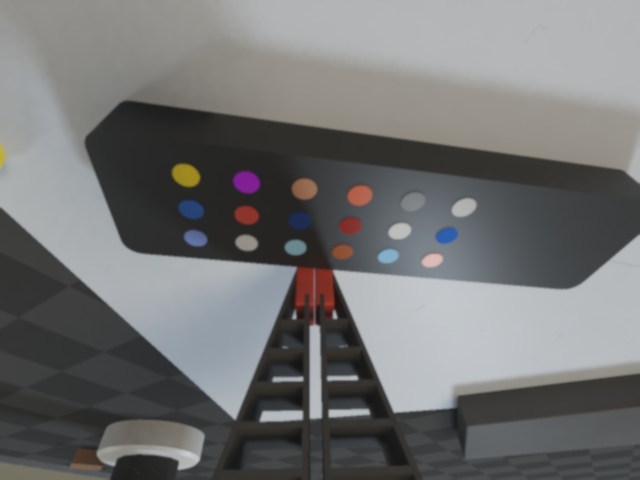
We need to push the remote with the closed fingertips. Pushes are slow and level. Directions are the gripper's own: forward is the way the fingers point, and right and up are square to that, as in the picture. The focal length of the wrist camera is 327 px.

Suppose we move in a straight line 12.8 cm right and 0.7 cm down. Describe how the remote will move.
It slides along with almost no turn.

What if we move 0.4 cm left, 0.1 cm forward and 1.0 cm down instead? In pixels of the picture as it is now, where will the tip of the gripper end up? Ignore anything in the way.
(303, 279)

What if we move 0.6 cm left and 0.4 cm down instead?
(299, 273)

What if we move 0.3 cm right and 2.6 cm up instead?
(323, 218)
